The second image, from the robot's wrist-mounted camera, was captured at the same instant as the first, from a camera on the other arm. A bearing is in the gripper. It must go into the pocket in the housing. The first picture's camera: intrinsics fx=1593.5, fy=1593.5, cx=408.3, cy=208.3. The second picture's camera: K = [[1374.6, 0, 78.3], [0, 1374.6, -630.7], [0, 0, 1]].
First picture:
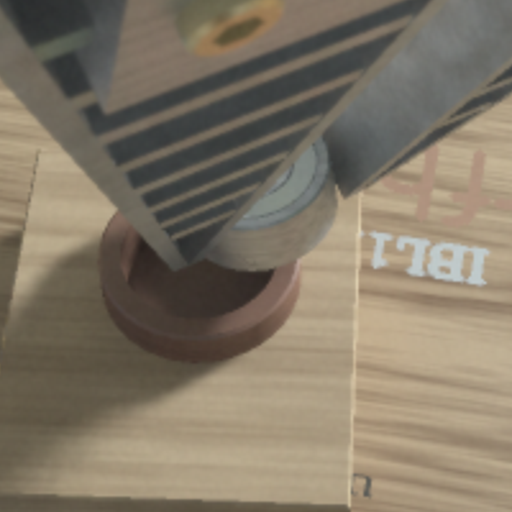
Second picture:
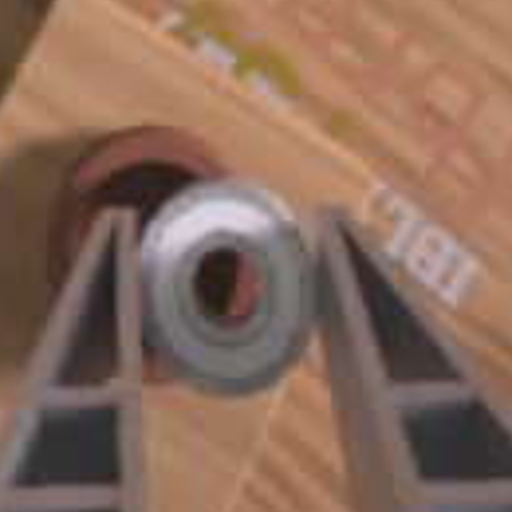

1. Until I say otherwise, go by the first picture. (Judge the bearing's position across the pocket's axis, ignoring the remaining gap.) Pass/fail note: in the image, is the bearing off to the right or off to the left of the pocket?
Off to the right
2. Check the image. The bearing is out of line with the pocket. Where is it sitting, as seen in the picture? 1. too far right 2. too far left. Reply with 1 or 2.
1
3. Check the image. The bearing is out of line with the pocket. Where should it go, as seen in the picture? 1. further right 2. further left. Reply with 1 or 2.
2
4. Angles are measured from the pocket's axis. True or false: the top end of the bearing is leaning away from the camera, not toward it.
True
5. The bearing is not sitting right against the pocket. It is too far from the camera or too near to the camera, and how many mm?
Too far from the camera, by 2 mm.
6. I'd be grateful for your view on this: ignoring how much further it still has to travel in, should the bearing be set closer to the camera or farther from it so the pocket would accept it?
closer
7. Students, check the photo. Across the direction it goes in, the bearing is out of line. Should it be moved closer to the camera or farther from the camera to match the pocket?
Closer
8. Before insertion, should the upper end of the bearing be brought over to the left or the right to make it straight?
right
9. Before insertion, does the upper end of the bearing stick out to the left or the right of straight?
left
